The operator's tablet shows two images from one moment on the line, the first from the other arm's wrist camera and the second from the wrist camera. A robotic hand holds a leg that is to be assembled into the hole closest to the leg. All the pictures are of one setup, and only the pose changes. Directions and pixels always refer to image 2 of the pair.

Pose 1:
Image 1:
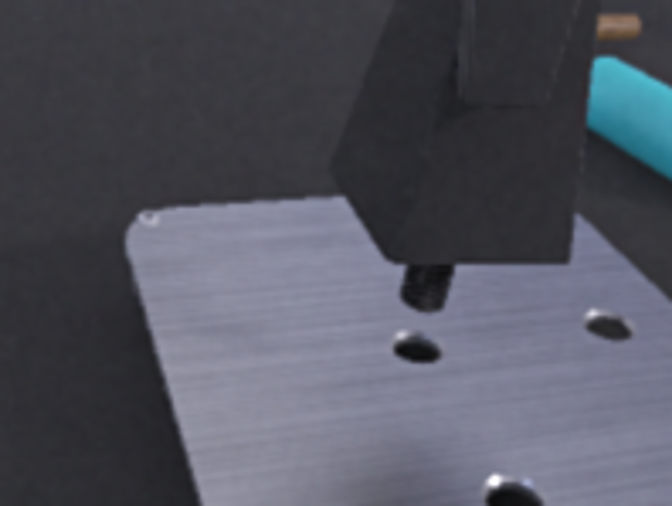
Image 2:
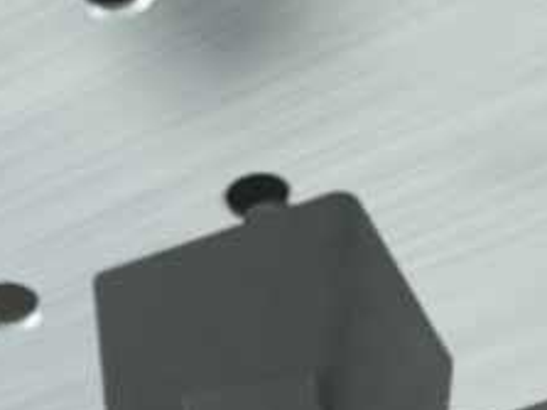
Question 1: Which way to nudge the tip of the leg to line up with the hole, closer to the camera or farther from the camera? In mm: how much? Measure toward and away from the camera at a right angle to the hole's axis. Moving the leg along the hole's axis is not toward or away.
10.2 mm farther

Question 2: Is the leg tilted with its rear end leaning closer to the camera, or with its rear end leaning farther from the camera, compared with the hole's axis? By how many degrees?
0.1 degrees farther
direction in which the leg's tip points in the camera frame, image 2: [0.11, -0.72, 0.69]

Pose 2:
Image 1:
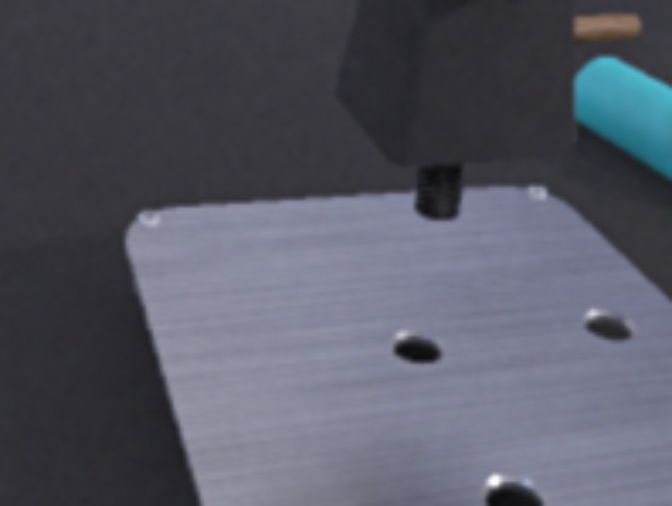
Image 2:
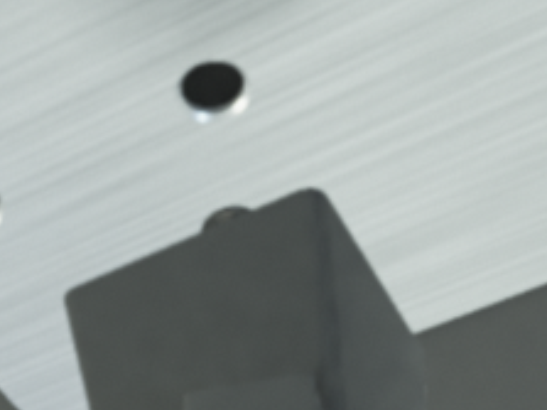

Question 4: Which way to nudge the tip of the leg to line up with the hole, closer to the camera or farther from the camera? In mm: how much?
0.0 mm

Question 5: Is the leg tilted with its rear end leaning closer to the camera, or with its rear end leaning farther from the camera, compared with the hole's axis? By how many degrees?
0.0 degrees
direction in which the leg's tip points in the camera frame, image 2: [0.00, -0.70, 0.71]

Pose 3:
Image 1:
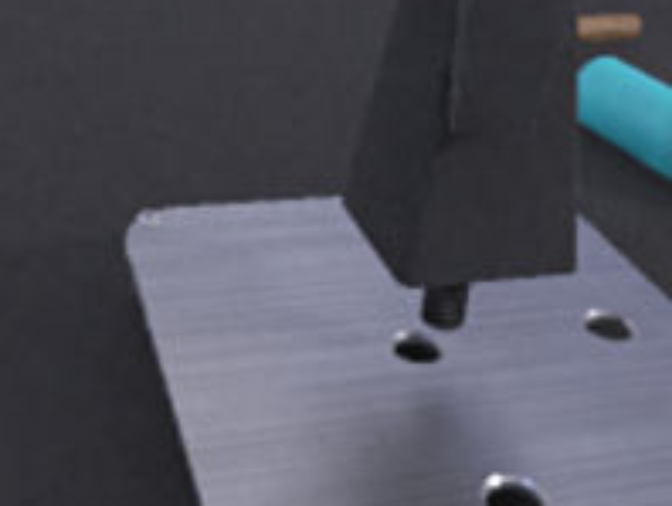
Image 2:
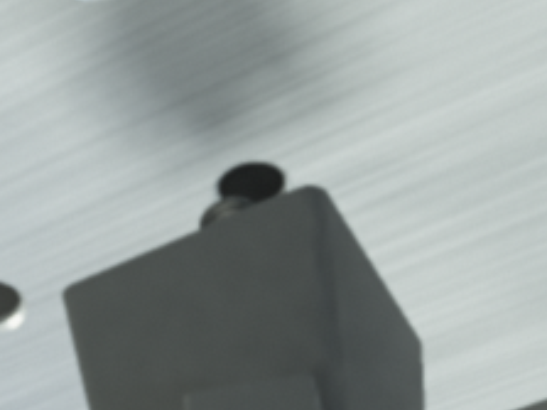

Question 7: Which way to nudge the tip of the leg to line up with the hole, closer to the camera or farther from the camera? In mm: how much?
3.8 mm farther

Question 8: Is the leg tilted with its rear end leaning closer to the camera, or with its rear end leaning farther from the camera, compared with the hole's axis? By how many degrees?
1.1 degrees farther
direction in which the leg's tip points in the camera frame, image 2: [-0.01, -0.72, 0.69]

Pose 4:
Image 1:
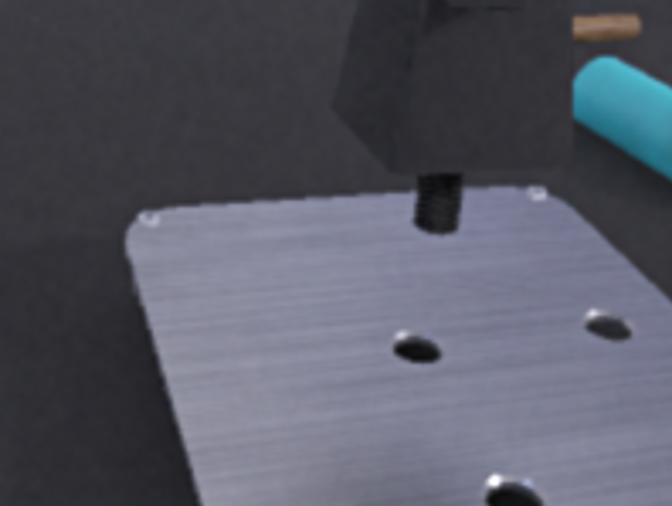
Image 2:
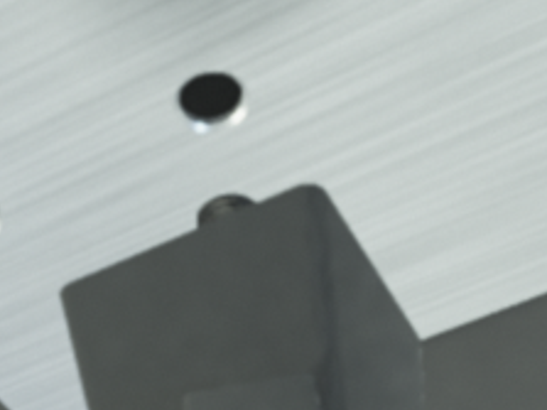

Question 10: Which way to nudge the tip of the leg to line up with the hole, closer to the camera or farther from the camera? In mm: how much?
3.0 mm farther

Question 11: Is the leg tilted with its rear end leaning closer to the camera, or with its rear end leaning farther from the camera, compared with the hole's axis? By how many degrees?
2.7 degrees farther
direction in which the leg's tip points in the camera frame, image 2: [-0.02, -0.74, 0.68]
